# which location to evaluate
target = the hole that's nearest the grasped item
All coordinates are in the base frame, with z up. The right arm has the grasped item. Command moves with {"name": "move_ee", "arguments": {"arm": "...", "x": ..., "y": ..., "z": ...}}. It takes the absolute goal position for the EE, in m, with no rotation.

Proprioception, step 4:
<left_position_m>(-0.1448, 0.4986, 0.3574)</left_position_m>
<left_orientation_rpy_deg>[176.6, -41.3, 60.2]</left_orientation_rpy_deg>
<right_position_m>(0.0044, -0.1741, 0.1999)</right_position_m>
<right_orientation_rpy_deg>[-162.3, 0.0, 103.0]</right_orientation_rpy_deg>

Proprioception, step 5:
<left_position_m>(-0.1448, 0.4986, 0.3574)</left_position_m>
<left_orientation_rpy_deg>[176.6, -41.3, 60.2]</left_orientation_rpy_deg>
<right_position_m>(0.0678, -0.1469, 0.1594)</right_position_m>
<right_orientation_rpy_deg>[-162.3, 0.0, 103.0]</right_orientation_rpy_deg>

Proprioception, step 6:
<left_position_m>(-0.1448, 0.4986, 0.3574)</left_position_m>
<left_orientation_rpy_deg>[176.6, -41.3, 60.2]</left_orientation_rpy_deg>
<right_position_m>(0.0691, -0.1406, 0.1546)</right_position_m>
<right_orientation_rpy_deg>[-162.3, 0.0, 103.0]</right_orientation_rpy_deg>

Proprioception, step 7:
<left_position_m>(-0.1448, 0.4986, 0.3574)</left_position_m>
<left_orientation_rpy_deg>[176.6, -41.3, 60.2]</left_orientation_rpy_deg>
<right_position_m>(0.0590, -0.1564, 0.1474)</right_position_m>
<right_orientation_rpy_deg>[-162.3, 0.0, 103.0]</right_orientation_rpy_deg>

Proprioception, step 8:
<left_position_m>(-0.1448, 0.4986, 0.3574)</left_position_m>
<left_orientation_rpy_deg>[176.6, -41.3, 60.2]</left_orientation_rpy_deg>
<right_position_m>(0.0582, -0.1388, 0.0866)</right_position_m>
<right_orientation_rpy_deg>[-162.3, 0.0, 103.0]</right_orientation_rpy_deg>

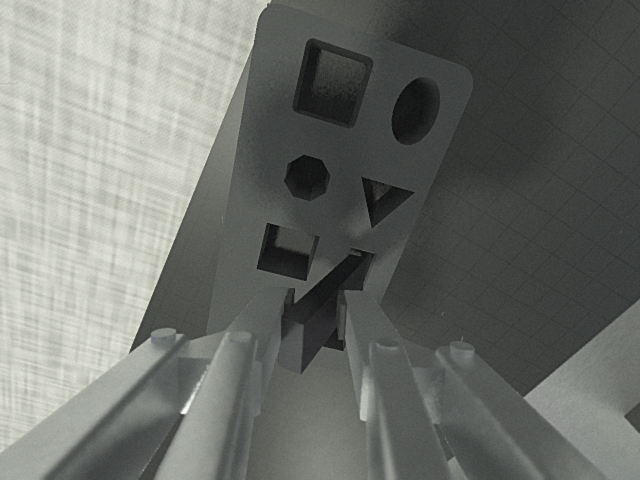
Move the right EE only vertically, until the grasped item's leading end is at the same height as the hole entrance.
{"name": "move_ee", "arguments": {"arm": "right", "x": 0.0582, "y": -0.1388, "z": 0.0769}}
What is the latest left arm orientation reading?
[176.6, -41.3, 60.2]
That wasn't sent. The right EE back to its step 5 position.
{"name": "move_ee", "arguments": {"arm": "right", "x": 0.0678, "y": -0.1469, "z": 0.1594}}
